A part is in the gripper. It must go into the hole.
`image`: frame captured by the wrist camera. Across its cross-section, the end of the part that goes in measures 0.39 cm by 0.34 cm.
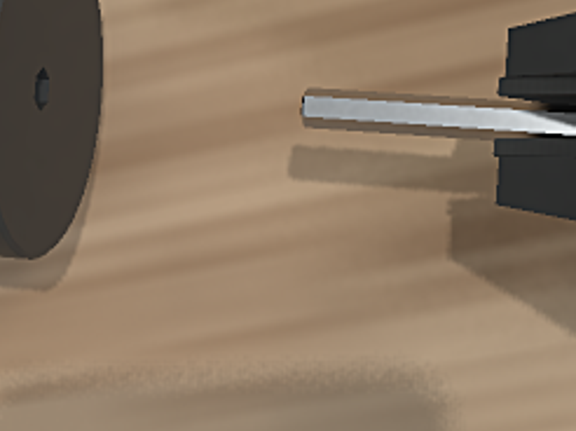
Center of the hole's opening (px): (42, 89)

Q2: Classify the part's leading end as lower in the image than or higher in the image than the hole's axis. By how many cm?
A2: 0.0 cm

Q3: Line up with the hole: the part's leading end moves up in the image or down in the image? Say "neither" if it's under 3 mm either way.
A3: neither

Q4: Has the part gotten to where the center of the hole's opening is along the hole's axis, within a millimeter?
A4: No

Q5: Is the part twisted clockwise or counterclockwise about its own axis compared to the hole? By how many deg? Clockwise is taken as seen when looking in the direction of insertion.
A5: 0 degrees

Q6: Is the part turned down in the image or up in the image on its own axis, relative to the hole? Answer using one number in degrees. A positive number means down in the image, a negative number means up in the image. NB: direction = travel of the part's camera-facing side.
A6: 0
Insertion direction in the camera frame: [-0.97, -0.07, 0.22]
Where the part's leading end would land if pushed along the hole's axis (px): (42, 89)
